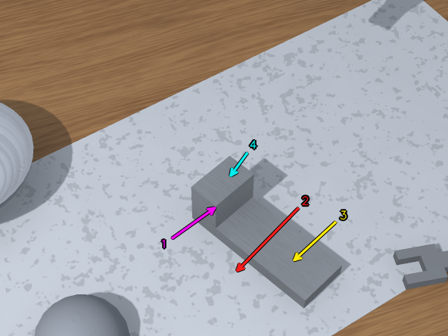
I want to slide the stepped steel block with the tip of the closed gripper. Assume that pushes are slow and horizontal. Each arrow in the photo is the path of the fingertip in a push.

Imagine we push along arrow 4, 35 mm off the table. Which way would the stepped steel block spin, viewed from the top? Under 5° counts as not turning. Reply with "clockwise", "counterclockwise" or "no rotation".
counterclockwise
